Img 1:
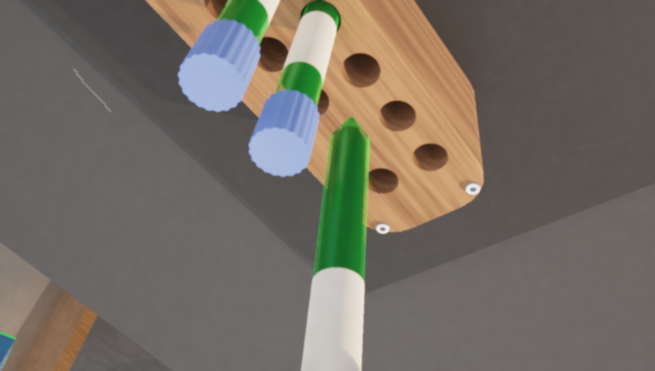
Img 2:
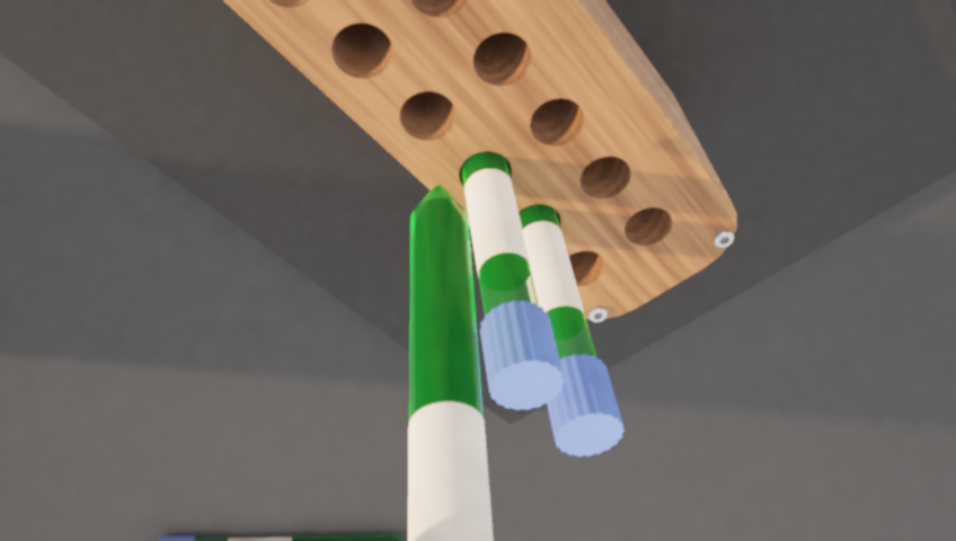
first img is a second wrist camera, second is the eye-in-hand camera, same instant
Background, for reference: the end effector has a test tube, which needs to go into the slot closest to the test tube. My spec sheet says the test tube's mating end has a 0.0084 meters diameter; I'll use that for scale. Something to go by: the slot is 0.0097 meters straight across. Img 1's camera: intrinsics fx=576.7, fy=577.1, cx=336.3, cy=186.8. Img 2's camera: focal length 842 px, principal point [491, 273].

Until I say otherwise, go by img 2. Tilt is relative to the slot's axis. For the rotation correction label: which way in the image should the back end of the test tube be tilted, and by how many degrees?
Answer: Right, 3°
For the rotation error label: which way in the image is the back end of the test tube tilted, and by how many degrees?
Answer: Left, 3°
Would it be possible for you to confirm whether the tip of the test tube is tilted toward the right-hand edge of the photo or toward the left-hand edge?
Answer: It is tilted toward the right-hand edge.
